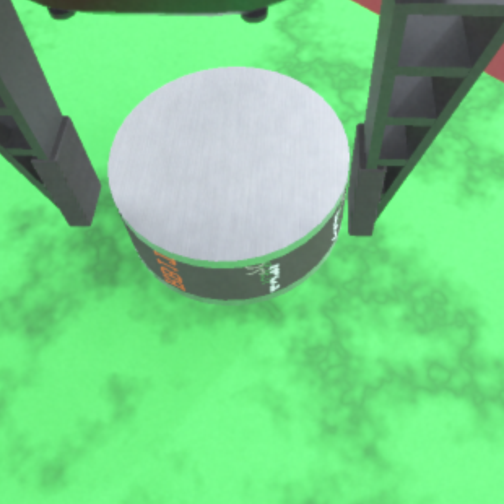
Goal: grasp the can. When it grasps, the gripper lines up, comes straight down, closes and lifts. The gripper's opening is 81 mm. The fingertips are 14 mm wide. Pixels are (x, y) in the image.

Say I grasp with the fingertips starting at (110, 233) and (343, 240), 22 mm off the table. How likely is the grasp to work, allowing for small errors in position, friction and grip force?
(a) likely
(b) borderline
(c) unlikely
b
